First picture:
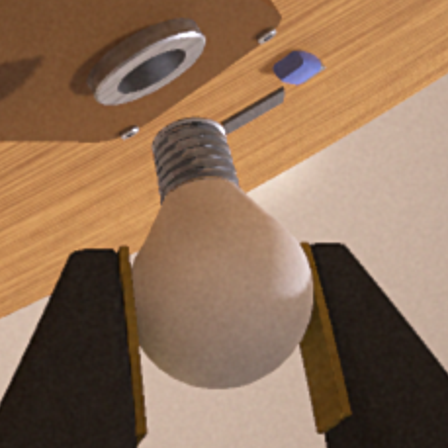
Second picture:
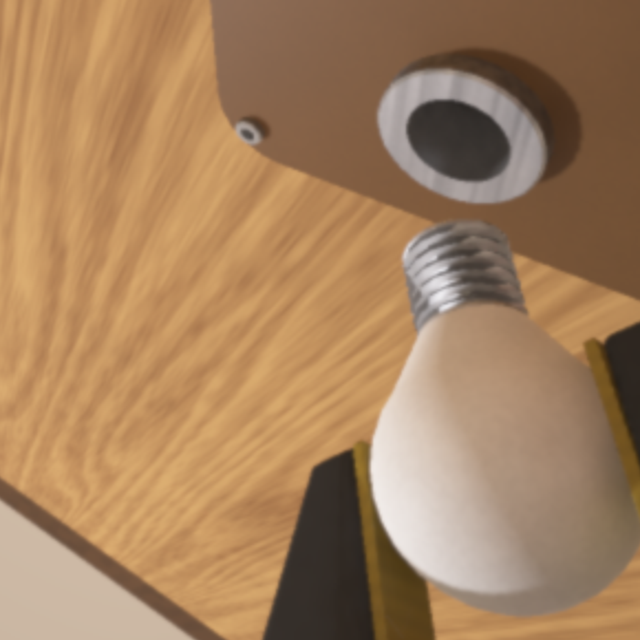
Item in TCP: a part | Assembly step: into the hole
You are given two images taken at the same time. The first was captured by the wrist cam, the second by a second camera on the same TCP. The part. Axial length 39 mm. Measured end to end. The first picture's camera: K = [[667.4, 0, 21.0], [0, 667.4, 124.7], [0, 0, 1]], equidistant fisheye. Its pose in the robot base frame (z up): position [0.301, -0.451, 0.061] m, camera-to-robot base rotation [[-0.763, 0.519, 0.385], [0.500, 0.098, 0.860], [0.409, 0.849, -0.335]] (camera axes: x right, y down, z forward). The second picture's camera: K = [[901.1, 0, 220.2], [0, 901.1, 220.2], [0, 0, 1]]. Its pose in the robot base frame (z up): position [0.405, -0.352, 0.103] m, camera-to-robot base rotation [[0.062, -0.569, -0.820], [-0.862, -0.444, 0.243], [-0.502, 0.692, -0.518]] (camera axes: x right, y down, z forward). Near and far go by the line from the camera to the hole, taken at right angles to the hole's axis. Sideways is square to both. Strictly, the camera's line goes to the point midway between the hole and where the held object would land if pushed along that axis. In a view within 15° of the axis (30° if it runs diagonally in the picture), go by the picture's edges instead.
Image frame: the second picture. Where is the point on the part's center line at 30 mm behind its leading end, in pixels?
(513, 504)
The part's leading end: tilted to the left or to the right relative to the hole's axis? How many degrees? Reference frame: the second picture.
Left, 30°
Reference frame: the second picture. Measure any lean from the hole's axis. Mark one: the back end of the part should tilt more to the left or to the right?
left
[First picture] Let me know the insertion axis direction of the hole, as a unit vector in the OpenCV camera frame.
[-0.41, -0.85, 0.33]
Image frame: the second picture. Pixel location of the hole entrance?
(457, 141)
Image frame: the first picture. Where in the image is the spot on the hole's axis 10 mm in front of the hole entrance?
(180, 122)
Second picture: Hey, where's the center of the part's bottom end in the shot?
(454, 250)
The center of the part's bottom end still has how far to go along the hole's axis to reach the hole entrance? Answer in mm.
14.5 mm
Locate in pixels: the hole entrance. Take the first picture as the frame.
(152, 72)
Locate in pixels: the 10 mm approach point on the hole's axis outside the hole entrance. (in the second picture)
(425, 197)
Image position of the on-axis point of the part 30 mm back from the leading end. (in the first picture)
(223, 317)
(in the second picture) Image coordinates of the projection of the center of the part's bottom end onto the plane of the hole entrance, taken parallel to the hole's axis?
(498, 166)
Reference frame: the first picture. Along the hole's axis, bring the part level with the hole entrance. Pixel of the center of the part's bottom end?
(145, 63)
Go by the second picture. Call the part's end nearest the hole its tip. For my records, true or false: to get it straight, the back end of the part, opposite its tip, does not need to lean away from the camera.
False
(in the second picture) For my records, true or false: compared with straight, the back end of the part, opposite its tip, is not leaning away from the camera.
True
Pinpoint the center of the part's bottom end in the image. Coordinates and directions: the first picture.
(188, 140)
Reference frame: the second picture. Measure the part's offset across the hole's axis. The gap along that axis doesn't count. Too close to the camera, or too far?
Too far.
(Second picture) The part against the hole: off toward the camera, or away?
away
